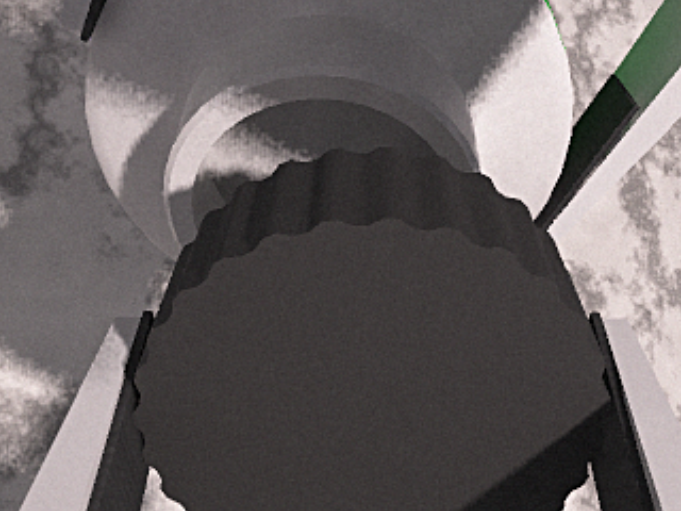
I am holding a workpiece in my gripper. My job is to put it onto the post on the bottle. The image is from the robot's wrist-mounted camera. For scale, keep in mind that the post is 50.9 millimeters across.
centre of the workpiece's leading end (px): (370, 339)
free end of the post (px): (324, 217)
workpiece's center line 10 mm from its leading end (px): (370, 383)
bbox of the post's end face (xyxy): [169, 76, 478, 326]
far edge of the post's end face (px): (323, 326)
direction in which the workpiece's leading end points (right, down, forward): [0.00, -0.56, 0.83]
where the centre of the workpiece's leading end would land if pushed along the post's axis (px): (370, 233)
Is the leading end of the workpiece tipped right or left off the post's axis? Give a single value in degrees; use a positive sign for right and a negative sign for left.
0.0
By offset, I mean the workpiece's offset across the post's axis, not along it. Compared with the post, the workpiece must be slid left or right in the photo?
Left
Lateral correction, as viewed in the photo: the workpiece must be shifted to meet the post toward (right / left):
Left
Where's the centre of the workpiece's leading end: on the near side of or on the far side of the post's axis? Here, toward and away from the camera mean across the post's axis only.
far side
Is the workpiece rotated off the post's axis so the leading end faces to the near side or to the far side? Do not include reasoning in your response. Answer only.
far side
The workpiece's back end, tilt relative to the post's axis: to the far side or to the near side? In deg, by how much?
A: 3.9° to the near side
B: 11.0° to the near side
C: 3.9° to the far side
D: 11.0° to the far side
B
